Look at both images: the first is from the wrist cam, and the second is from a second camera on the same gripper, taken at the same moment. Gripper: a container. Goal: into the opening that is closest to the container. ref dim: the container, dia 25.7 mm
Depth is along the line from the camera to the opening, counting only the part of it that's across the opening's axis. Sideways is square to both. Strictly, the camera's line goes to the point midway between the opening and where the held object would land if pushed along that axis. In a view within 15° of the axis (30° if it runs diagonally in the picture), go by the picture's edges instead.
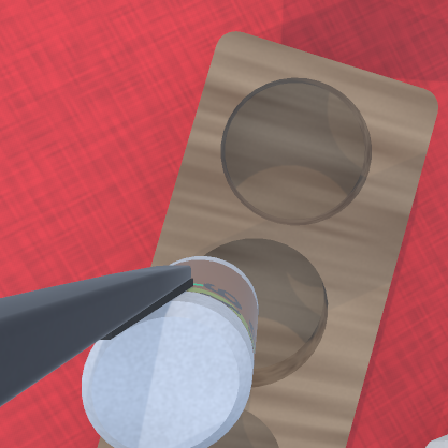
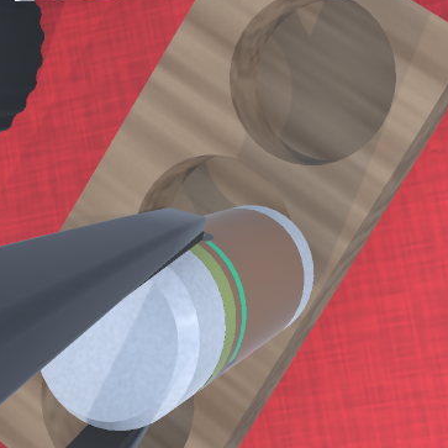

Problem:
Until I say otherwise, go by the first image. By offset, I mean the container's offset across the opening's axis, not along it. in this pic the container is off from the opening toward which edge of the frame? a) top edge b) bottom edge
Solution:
a
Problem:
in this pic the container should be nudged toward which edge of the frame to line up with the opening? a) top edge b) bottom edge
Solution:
b
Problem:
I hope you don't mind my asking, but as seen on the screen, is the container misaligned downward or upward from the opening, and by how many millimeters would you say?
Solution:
Upward, 2 mm
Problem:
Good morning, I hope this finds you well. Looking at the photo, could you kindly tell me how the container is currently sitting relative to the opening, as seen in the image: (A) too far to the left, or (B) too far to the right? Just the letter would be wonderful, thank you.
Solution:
A
